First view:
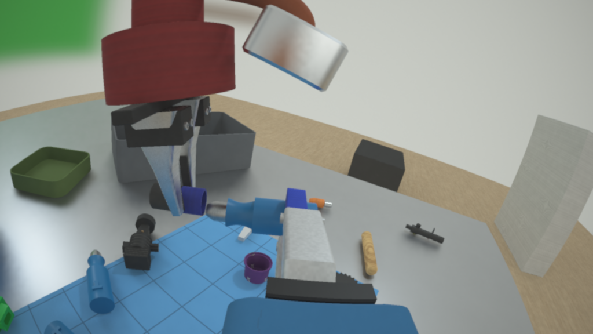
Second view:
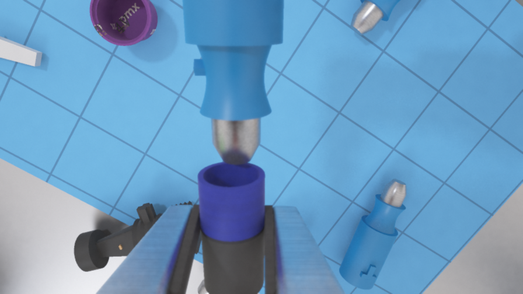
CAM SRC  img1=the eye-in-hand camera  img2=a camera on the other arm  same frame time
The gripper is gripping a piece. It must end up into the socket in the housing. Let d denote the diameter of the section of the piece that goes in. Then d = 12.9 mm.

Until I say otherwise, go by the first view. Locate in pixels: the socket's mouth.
[203, 202]

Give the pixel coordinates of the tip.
[207, 209]

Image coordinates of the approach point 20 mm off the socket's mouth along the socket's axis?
[234, 205]

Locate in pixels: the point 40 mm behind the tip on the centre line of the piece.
[268, 216]

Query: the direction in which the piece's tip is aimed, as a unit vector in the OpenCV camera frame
[-0.99, -0.11, -0.11]

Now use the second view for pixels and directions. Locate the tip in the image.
[236, 159]

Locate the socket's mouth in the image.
[231, 174]

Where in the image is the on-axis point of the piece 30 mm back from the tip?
[234, 43]

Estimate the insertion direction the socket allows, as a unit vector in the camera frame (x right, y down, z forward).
[-0.01, 0.94, 0.35]

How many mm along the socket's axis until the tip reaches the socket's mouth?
2.4 mm

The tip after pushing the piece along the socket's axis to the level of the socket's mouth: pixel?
[237, 167]

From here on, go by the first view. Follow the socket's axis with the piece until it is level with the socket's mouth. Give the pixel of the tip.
[203, 209]

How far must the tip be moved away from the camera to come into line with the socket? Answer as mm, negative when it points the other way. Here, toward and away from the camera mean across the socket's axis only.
-1.4

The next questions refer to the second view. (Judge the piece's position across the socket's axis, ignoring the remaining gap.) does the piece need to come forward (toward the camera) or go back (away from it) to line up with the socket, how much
forward, 4.5 mm

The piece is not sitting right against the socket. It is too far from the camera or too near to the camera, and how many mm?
Too far from the camera, by 4.5 mm.
